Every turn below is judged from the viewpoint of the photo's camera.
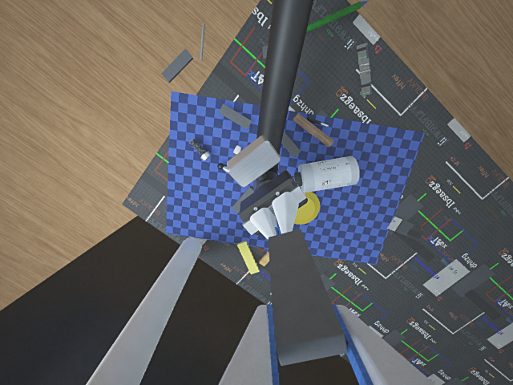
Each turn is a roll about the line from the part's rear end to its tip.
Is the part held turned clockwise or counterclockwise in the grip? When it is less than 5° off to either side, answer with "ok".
counterclockwise
